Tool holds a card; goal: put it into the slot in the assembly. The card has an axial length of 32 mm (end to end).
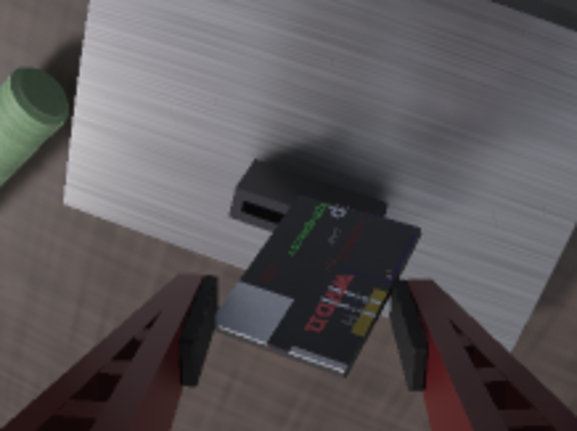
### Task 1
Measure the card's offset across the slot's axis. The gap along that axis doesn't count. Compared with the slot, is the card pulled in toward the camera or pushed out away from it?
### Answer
Pulled in
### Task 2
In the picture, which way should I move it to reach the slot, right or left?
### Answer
left
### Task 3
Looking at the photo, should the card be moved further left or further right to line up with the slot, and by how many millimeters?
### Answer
Further left, 8.8 mm
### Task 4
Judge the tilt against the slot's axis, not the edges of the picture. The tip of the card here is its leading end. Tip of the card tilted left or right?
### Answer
Right
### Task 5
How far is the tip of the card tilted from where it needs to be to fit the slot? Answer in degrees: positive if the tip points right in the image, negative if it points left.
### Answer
+9°
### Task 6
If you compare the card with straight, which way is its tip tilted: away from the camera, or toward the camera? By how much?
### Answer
Toward the camera, 22 degrees
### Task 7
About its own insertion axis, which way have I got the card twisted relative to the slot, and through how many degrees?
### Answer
Counterclockwise, through 15 degrees.
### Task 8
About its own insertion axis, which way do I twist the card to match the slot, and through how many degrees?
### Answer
Clockwise, through 15 degrees.
